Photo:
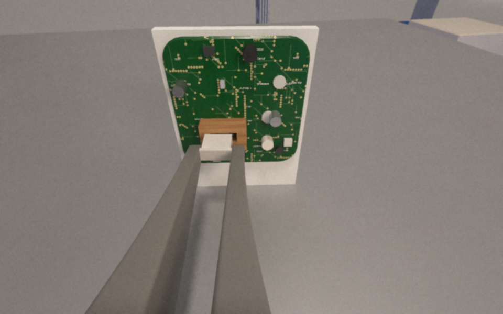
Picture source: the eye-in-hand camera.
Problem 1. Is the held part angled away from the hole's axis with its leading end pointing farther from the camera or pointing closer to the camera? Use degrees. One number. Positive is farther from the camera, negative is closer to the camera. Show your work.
Leading end at (218, 138)
10 mm back along its center line: (216, 149)
If it were straight, that would be at (217, 149)
The difference has a component of 0.7 px farther from the camera
At about 1.48 px/mm, that's 0.7 / 1.48 = 0.5 mm
Its tail end leans asin(0.5 / 10) = 3° that way, so its leading end points closer to the camera
So: -3
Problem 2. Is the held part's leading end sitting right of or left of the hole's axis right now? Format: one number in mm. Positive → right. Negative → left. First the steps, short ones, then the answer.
Leading end at (218, 138), hole at (223, 138)
Gap along the axis ≈ 0.5 mm
Pushed straight in, it lands at (218, 137)
Its miss has a component of 4.6 px left
Scale that way ≈ 1.79 px/mm
Offset = 4.6 / 1.79 = 2.6 mm
So: -2.6
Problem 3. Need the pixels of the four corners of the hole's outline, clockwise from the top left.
(209, 133), (236, 132), (237, 142), (210, 143)
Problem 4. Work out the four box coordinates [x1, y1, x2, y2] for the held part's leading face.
[204, 133, 232, 143]
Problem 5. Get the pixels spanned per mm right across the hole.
1.8
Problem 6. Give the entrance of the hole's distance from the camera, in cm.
14.2 cm
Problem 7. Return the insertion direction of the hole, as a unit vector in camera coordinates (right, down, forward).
[-0.03, -0.64, 0.77]
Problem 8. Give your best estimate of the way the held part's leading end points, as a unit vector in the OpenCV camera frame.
[0.00, -0.67, 0.74]
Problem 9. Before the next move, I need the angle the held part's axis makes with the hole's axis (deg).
3
